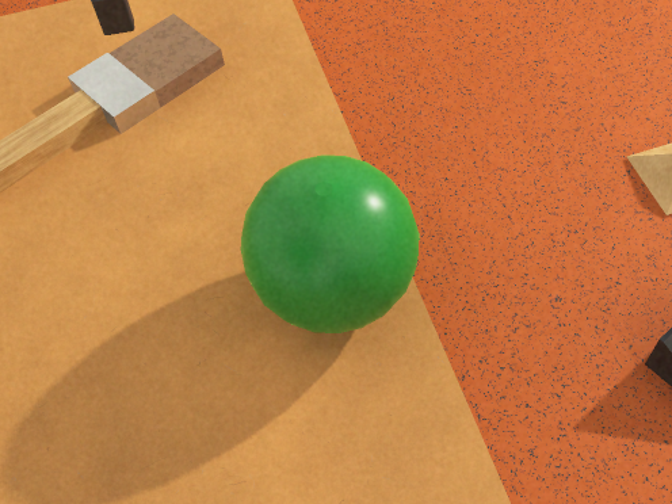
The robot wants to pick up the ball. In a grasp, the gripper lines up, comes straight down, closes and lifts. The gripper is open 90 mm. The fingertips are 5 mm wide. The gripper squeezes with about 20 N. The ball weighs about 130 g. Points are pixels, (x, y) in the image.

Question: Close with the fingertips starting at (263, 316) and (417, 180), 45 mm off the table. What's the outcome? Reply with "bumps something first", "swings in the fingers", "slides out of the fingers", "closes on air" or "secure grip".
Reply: secure grip
